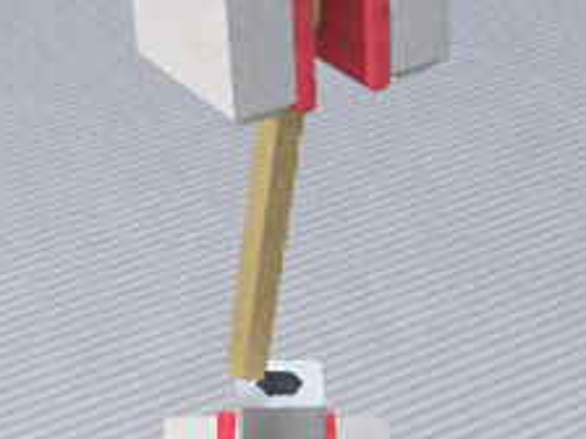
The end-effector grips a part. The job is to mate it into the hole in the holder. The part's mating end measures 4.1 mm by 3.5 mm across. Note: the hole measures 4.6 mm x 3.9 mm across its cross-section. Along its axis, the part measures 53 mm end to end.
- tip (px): [246, 369]
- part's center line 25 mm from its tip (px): [278, 141]
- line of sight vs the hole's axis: 54 degrees
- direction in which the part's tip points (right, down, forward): [-0.10, 0.69, 0.72]
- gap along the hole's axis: 1.7 mm
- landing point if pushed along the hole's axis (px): [246, 384]
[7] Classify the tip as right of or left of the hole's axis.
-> left
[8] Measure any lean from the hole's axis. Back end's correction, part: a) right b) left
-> b
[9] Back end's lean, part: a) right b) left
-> a
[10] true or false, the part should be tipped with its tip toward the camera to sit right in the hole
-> true
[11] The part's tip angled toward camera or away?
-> away
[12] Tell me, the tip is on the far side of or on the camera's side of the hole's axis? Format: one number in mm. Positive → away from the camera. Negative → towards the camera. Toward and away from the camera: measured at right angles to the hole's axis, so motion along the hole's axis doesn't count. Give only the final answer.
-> -0.2
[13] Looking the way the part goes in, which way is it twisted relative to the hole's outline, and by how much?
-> Counterclockwise, 16°
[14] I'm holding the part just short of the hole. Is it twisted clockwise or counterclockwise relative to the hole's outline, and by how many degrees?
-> Counterclockwise, 16 degrees.
